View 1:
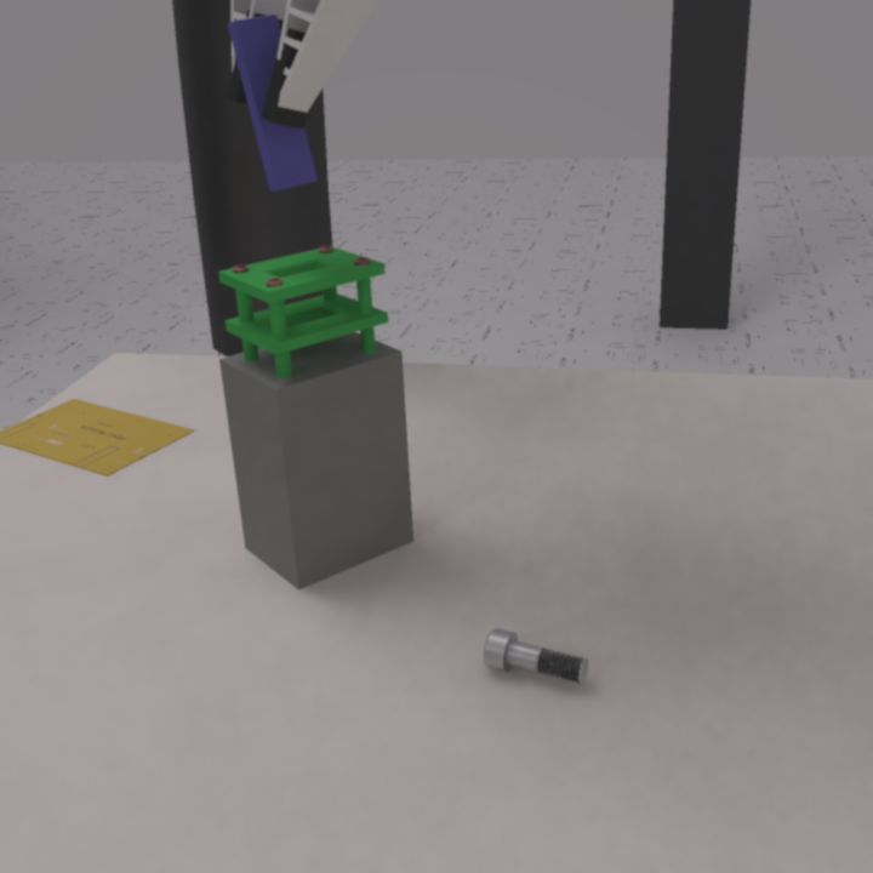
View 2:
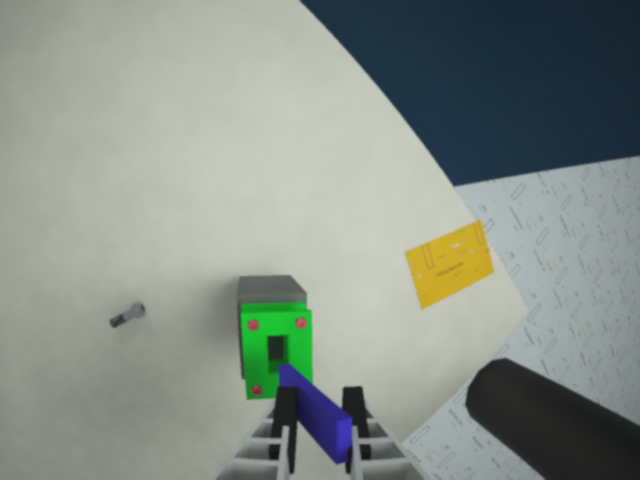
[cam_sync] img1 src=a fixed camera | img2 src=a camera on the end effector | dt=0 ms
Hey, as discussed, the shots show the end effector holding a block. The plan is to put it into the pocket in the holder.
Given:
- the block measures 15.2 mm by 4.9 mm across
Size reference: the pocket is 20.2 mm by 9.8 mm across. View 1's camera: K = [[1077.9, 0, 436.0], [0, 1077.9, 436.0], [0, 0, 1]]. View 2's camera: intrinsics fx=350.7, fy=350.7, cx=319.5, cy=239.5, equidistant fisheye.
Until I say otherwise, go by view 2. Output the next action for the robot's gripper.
Tilt the block's back end 13 degrees left, pivoting on its tip. Then push it straight in.
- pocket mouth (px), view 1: (299, 267)
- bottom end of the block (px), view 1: (294, 186)
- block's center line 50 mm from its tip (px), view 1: (254, 27)
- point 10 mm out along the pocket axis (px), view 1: (296, 238)
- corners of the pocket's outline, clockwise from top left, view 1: (266, 271), (317, 259), (332, 264), (281, 277)
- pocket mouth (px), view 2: (278, 355)
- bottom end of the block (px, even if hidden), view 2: (284, 381)
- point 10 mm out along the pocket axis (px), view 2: (280, 363)
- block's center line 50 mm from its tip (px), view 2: (340, 438)
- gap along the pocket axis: 27.3 mm
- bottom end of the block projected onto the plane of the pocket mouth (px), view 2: (278, 357)
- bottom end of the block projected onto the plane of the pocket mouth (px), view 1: (302, 267)
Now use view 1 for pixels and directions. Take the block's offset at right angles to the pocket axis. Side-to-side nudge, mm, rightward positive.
-0.8 mm
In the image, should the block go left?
Yes
